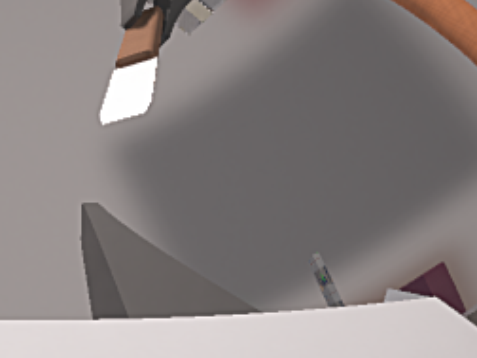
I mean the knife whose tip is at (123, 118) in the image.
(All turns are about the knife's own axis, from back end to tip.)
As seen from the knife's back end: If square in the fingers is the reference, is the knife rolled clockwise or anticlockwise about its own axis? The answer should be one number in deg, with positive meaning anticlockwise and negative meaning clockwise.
28.7
